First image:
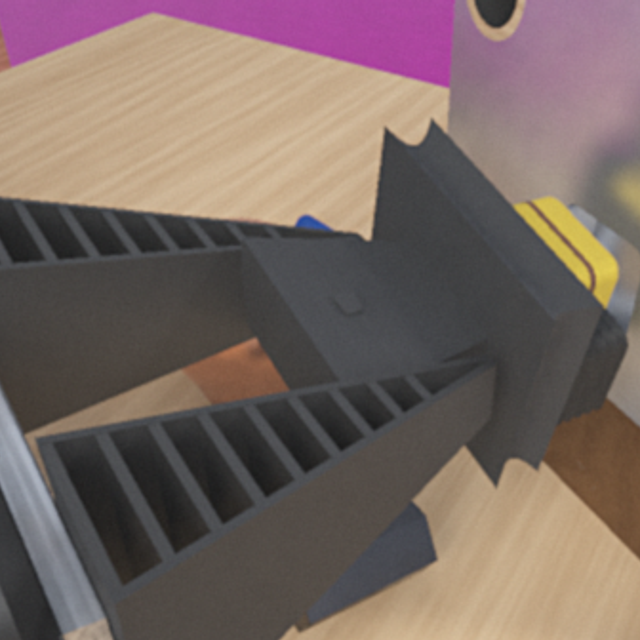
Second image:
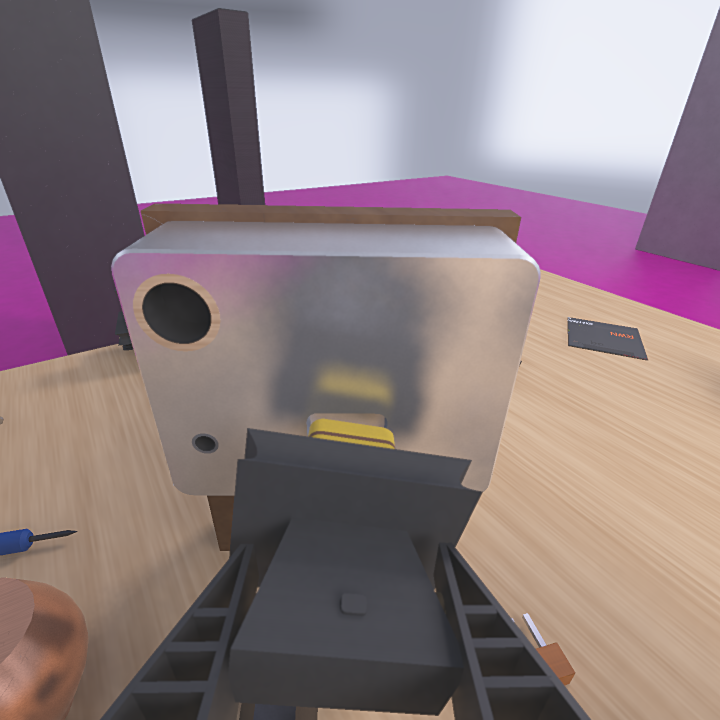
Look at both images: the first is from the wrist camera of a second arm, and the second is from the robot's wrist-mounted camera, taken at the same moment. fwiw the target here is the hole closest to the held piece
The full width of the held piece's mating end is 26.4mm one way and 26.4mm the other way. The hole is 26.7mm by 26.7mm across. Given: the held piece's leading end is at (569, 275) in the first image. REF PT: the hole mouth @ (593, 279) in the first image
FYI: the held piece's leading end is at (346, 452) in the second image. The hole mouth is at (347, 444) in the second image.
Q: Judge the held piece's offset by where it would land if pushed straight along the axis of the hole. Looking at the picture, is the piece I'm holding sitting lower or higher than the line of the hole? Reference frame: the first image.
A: higher

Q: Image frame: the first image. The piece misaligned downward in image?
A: No

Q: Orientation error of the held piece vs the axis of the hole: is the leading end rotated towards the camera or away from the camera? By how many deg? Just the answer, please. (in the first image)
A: 1 degree away

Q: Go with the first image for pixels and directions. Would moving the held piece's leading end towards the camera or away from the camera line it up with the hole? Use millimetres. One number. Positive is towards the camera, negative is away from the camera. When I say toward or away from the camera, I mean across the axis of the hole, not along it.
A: -1.8

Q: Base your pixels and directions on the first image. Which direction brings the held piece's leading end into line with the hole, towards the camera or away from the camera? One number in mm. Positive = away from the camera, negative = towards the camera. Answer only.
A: 1.8

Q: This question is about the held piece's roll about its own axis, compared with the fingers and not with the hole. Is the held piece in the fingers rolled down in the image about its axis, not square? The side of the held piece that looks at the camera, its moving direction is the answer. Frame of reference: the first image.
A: Yes

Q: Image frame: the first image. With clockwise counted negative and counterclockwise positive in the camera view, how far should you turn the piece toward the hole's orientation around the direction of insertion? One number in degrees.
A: +11°

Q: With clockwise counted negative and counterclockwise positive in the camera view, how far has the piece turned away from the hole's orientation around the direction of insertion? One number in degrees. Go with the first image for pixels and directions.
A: -11°

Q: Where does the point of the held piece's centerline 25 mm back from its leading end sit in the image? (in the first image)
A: (474, 303)

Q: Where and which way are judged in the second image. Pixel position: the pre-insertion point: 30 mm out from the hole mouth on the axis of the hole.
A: (345, 516)

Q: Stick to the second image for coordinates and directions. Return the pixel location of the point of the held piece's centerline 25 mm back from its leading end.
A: (345, 516)

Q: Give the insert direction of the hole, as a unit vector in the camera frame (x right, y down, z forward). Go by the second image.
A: [-0.01, -0.51, 0.86]

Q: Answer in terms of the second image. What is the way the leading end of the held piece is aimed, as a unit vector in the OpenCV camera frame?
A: [-0.02, -0.51, 0.86]

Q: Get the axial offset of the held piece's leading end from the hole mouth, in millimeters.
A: 7.3

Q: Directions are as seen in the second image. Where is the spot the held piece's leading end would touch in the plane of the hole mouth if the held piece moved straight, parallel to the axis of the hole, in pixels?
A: (346, 437)

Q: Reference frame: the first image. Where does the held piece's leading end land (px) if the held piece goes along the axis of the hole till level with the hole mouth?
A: (595, 267)
